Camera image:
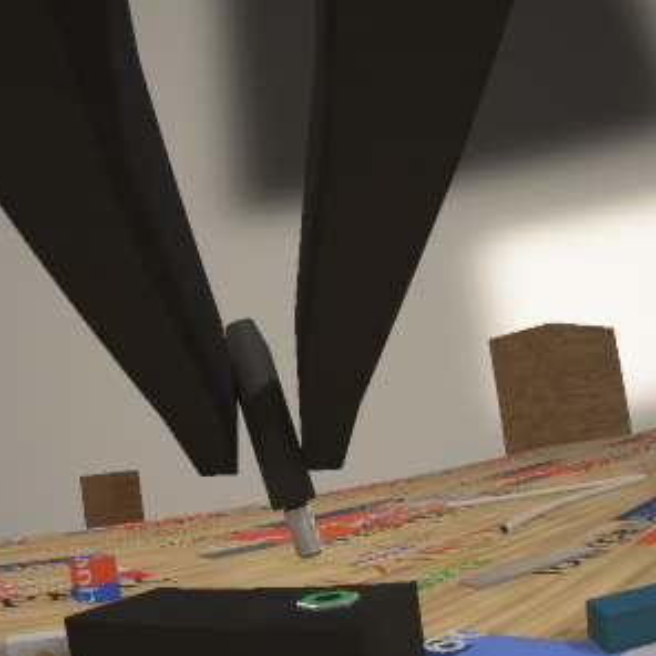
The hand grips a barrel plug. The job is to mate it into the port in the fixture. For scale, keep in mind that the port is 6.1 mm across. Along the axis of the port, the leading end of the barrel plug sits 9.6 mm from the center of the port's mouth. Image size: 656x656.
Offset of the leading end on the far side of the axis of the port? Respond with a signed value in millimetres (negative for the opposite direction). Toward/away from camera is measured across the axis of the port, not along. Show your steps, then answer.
Leading end at [311, 556], port at [328, 597]
Gap along the axis ≈ 9.6 mm
Pushed straight in, it lands at [318, 602]
Its miss has a component of 3.0 px nearer to the camera
Scale that way ≈ 1.08 px/mm
Offset = 3.0 / 1.08 = 2.8 mm
Final answer: -2.8
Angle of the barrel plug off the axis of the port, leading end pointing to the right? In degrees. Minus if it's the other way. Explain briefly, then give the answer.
Leading end at [311, 556]
30 mm back along its center line: [266, 414]
If it were straight, that would be at [291, 408]
The difference has a component of 26.3 px to the left
At about 4.97 px/mm, that's 26.3 / 4.97 = 5.3 mm
Its upper end leans asin(5.3 / 30) = 10° that way, so its leading end points to the right
Final answer: 10
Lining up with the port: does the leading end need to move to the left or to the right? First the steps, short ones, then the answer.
Leading end at [311, 556], port at [328, 597]
Gap along the axis ≈ 9.6 mm
Pushed straight in, it lands at [318, 602]
Its miss has a component of 10.1 px to the left
Scale that way ≈ 4.94 px/mm
Offset = 10.1 / 4.94 = 2.0 mm
Final answer: right
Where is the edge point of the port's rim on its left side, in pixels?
[313, 599]
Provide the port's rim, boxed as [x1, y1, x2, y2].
[313, 594, 342, 601]
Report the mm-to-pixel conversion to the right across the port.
4.9
